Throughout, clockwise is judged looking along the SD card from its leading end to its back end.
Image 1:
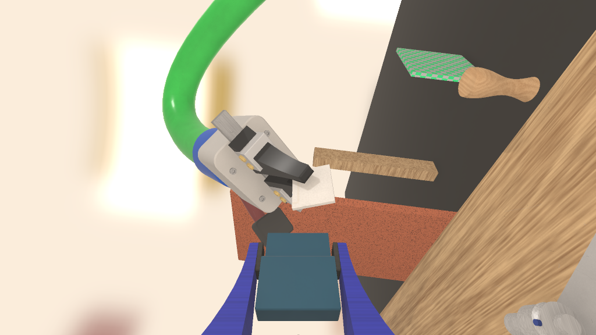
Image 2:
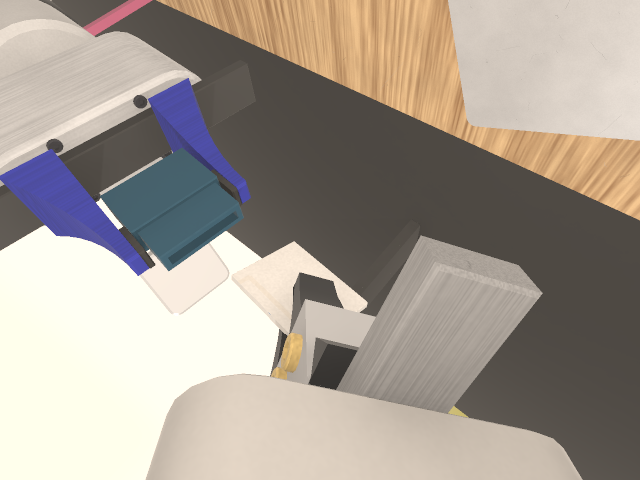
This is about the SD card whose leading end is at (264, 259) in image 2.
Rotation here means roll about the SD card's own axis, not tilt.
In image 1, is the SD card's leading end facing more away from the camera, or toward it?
Toward

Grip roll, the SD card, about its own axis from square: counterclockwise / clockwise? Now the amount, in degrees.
18° clockwise

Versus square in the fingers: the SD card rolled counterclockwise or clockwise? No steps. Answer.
Clockwise
